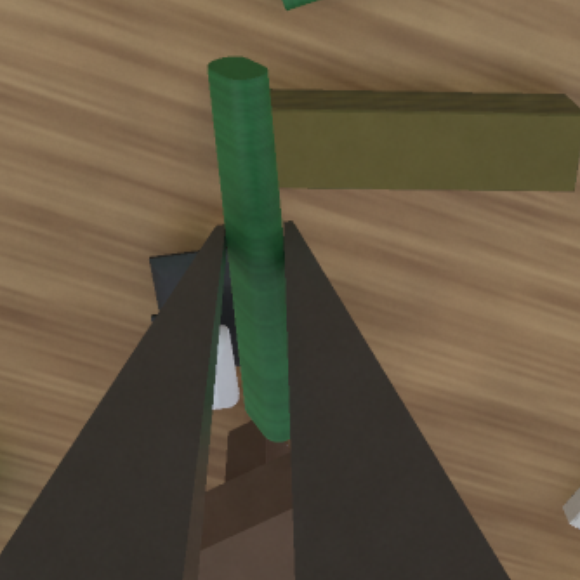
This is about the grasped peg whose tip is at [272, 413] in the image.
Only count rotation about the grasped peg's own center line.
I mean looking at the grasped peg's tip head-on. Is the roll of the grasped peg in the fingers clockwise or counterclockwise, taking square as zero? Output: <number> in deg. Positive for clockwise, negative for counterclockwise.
32
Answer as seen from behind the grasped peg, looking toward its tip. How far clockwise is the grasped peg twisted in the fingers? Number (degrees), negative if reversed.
-32
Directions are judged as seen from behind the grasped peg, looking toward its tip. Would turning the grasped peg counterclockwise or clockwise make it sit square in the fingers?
Clockwise
